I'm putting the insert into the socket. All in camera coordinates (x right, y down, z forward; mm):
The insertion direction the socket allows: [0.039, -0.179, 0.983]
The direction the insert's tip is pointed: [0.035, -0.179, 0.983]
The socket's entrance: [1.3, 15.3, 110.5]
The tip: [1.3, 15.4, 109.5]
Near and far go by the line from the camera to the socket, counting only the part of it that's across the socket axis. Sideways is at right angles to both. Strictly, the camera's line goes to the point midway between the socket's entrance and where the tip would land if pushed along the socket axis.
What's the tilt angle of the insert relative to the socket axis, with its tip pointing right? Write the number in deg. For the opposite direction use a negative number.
0
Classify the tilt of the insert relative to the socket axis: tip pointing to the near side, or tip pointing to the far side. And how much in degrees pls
0°
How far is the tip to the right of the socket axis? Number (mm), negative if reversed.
0
